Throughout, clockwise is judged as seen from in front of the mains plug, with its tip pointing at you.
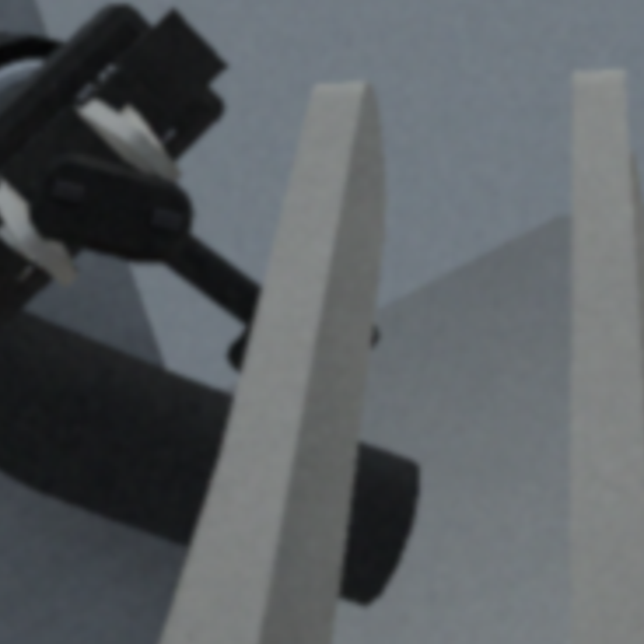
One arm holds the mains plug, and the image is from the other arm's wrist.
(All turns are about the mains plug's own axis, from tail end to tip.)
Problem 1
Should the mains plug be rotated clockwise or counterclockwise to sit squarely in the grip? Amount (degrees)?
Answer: 29° clockwise
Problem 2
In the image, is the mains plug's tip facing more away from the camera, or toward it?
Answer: Toward
